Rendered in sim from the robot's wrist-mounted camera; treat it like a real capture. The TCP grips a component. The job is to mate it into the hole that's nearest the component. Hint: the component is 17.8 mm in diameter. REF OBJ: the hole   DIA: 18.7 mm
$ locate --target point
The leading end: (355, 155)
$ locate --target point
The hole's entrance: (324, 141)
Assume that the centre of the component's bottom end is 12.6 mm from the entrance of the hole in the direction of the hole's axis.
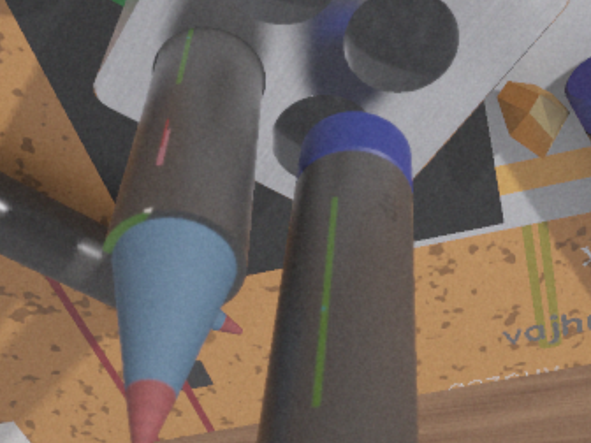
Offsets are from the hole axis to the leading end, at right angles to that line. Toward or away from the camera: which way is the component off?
Toward the camera
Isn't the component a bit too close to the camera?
Yes
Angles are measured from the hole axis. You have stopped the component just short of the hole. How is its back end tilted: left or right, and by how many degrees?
Left, 4°
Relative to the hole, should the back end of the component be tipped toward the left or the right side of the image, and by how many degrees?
Toward the right side, 4 degrees
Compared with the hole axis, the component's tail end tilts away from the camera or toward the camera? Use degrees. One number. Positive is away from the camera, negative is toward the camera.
0
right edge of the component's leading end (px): (405, 155)
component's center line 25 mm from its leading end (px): (349, 260)
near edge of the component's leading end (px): (354, 113)
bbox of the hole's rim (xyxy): [271, 95, 377, 183]
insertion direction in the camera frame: [-0.02, -0.64, 0.77]
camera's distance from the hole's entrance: 14.9 cm
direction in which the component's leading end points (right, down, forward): [0.05, -0.64, 0.77]
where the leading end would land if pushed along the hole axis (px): (353, 113)
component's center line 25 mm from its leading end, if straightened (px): (363, 260)
